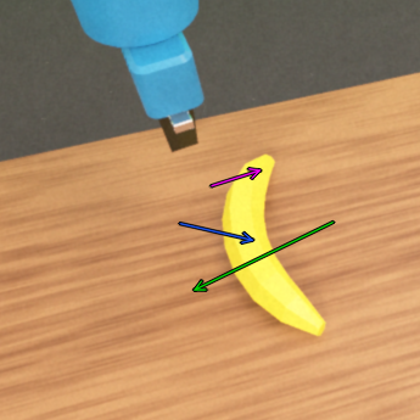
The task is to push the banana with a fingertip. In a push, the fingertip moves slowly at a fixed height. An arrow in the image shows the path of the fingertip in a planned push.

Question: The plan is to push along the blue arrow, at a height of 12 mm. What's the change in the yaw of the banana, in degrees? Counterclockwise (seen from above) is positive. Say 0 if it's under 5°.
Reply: 0
